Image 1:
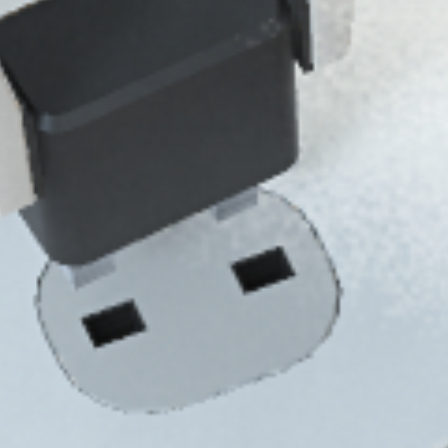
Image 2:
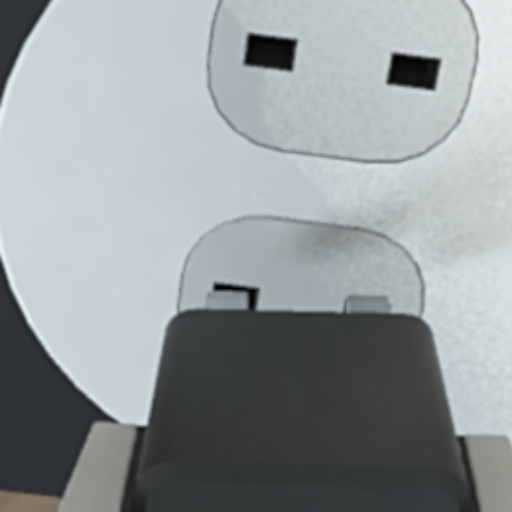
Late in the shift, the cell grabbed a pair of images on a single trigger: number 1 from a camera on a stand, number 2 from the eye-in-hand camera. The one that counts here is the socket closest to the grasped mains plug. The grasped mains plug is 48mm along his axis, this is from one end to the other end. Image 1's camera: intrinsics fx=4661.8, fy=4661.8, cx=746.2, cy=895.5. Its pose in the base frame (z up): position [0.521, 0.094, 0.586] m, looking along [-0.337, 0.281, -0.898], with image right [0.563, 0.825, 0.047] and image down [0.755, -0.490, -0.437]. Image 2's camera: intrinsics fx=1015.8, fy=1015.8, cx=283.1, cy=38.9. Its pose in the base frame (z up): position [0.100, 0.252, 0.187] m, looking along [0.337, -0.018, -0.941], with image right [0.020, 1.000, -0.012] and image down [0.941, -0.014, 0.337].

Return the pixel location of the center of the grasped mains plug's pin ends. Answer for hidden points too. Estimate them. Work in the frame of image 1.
(159, 238)
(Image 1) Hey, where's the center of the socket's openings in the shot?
(188, 296)
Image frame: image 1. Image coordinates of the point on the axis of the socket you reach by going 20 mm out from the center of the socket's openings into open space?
(179, 214)
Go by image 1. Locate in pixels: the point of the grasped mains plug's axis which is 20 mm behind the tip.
(150, 151)
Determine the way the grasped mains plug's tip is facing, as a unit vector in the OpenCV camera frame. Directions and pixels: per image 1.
[-0.05, 0.45, 0.89]
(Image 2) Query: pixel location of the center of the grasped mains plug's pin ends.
(296, 302)
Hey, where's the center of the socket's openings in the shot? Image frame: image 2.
(300, 306)
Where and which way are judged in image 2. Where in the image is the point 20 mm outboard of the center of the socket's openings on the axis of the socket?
(301, 386)
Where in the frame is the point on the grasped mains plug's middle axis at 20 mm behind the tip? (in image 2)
(298, 384)
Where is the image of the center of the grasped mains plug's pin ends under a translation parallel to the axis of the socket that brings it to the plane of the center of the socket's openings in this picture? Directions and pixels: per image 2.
(296, 276)
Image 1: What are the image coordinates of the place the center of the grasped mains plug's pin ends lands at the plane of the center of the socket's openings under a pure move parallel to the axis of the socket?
(163, 268)
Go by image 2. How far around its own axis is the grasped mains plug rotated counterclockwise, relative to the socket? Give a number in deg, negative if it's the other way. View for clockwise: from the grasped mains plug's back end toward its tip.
6
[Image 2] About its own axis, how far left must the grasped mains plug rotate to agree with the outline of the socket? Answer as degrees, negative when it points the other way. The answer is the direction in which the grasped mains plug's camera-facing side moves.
-6
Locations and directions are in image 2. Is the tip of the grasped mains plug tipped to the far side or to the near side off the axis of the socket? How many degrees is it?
Far side, 1°
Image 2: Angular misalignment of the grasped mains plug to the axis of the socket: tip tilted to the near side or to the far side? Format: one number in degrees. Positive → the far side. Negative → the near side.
1
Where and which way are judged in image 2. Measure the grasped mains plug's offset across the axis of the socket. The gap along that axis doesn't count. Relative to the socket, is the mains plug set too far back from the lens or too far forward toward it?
Too far forward toward the lens, 5.8 mm.
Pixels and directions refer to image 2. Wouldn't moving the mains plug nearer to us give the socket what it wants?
No
